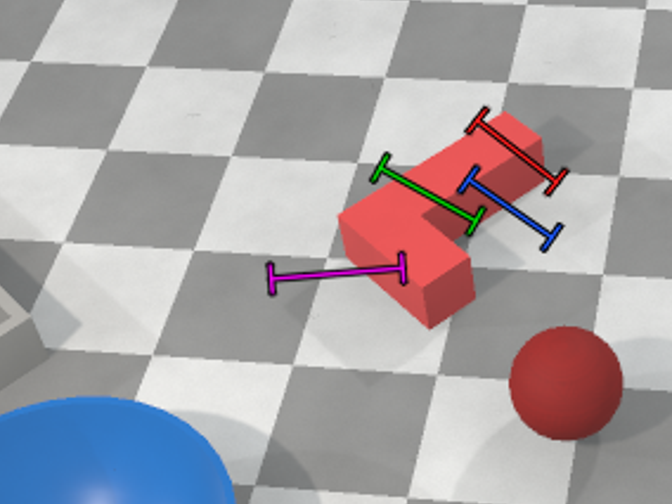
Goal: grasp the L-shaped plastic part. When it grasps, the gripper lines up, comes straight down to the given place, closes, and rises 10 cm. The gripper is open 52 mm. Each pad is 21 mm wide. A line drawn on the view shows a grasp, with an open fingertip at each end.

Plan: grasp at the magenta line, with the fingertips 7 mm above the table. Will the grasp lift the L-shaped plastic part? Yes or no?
No
